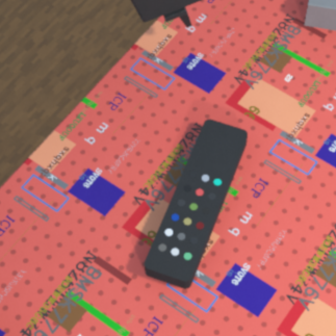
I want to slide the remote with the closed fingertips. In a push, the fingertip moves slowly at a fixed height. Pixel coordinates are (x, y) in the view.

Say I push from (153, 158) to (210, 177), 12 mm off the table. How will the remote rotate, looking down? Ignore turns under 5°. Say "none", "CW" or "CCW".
CW
